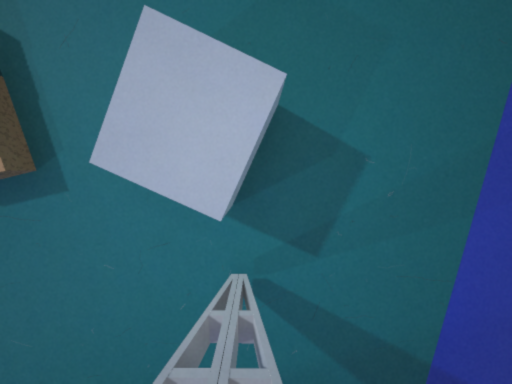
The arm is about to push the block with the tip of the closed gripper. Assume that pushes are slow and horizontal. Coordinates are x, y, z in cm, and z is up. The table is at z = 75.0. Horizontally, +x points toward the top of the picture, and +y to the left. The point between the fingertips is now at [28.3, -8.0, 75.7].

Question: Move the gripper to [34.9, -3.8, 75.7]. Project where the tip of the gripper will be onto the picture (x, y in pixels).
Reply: [145, 145]

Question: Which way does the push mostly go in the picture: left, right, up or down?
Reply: up

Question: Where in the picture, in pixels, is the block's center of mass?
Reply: [198, 128]

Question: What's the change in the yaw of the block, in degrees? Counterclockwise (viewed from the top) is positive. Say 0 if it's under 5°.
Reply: -24

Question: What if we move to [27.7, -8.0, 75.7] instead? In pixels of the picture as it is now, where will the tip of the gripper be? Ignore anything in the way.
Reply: [239, 294]

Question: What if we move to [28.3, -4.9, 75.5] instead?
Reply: [178, 279]
